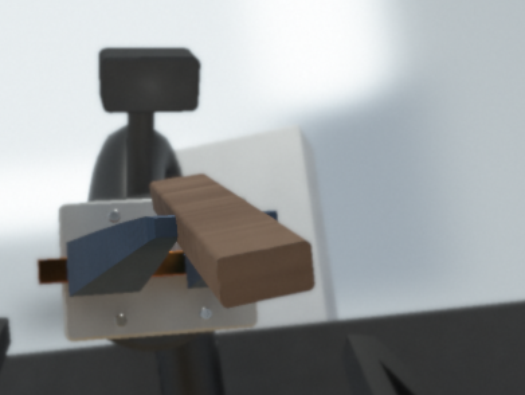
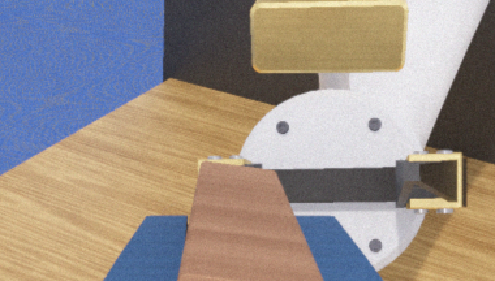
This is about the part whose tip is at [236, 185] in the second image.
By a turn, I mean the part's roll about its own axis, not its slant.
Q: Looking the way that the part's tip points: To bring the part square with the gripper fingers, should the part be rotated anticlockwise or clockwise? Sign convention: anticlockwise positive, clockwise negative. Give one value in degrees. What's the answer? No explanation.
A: 8
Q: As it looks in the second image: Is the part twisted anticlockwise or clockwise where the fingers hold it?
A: Clockwise
